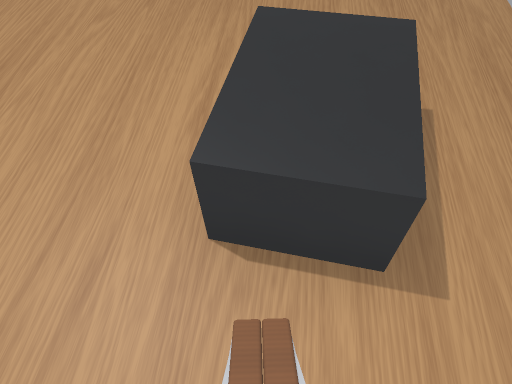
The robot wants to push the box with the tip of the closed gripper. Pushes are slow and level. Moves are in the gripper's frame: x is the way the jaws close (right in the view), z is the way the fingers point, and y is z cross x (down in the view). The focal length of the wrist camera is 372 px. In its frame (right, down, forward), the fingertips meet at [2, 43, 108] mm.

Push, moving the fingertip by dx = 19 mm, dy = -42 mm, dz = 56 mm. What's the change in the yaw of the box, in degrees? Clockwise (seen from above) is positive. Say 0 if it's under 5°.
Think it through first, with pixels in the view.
The push goes from [262, 341] to [303, 159].
In the view, it goes mostly up.
The center of mass is at [315, 126]. Projected to the push's height, it's at [319, 91].
The push's line passes through the center of mass.
Pushing up, through the center of mass, slides it with almost no turn.
Answer: 0
